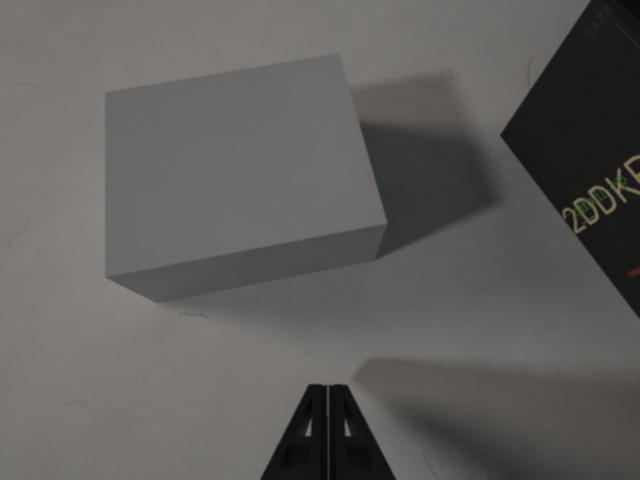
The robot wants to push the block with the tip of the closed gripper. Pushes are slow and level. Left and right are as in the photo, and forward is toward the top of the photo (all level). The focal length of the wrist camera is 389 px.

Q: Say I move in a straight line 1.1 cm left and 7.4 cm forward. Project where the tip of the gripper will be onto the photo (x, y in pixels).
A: (295, 175)

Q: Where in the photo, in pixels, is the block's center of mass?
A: (246, 180)

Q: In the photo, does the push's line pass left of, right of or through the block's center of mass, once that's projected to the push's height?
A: Right of it

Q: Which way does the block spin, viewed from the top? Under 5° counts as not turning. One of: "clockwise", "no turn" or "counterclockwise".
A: counterclockwise
